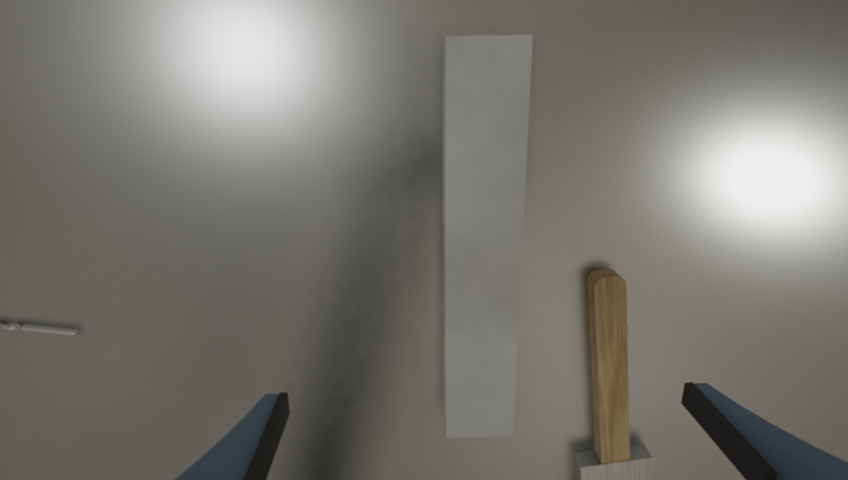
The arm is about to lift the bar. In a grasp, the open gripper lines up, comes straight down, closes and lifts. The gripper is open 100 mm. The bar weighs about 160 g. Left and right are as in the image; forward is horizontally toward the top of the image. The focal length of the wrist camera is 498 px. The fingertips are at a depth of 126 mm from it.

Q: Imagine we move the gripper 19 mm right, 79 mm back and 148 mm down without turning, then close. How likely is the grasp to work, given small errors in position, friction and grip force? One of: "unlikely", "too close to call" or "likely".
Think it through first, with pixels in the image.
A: Open fingertips: [391, 360] and [561, 356]
Their height above the table: 11 mm
Way in: clear.
The fingers overlap it by 8 mm from their tips.
Width at the pads: 40 mm
Once gripped, the pads press on it head-on.
Weight: about 160 g
Center of mass: [481, 256], 63 mm horizontally from the middle of where it's gripped
The pads can hold that.
Answer: likely

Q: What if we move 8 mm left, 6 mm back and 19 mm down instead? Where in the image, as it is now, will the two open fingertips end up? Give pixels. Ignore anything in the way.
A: [277, 378] and [617, 369]

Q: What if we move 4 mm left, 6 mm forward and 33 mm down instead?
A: [300, 320] and [618, 313]

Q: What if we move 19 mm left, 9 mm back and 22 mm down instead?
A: [244, 384] and [577, 375]

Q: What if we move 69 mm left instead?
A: [7, 407] and [412, 396]

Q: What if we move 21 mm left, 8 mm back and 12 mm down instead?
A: [225, 402] and [582, 393]

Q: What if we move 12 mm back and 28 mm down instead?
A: [313, 378] and [629, 371]

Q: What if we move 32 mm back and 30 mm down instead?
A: [318, 427] and [619, 419]

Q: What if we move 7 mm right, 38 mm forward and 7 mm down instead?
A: [310, 249] and [717, 241]
